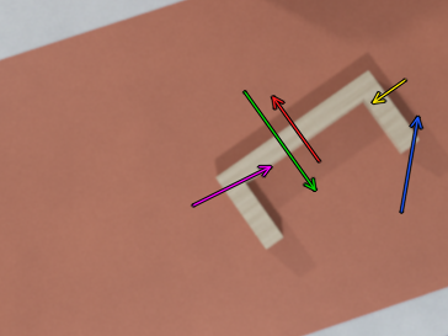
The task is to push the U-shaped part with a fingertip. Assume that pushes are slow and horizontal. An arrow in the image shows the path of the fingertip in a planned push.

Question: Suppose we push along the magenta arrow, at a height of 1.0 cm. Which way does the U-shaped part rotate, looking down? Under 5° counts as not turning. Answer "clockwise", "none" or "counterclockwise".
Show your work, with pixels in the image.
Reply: The push goes from (193, 205) to (270, 166).
In the image, it goes mostly right.
The center of mass is at (308, 147).
The push's line passes through the center of mass.
Pushing right, through the center of mass, slides it with almost no turn.
Answer: none
